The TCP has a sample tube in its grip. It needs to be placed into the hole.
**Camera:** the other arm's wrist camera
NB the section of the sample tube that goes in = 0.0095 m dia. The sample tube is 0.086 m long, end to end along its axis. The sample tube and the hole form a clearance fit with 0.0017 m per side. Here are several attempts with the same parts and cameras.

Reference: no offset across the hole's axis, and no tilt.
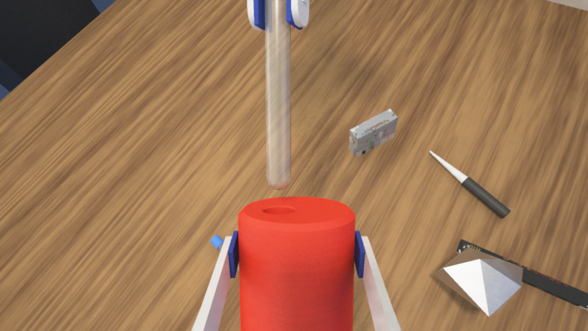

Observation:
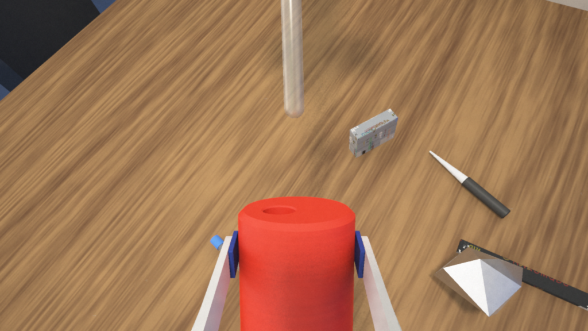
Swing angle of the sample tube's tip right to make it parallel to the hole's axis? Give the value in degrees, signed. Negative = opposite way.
-2

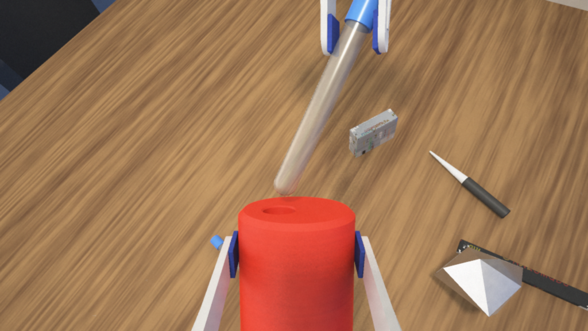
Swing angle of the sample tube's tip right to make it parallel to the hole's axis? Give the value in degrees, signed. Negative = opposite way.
25

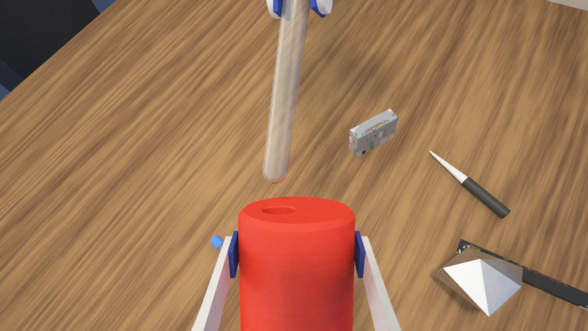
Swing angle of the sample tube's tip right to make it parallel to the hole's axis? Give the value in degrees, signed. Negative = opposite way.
8

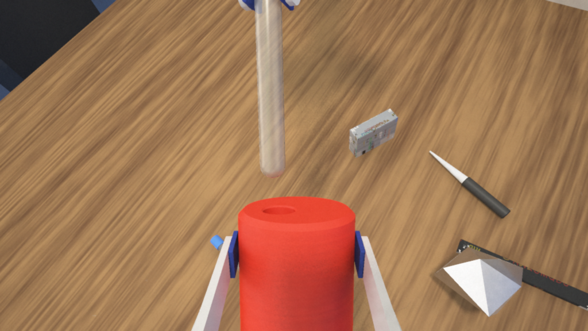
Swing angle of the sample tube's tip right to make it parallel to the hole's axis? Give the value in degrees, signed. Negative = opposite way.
-1

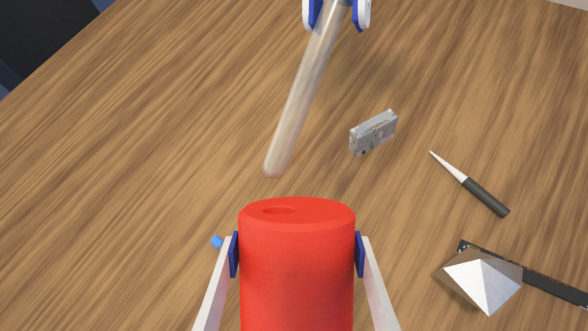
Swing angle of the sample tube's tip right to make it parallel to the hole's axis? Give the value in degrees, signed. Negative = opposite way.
21

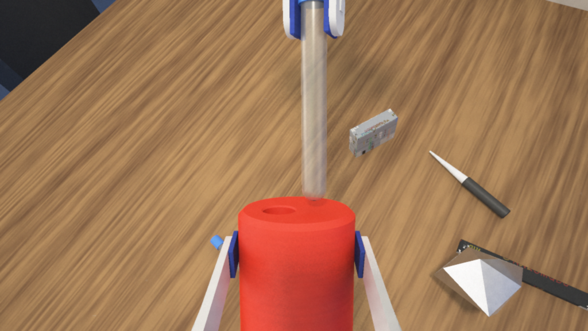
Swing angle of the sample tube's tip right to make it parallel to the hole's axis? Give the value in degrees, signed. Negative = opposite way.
0

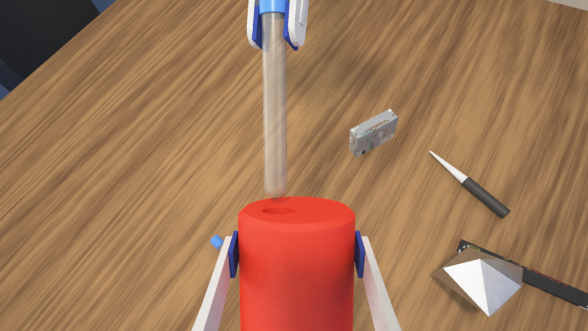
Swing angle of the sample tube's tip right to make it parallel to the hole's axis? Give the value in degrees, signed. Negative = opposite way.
0
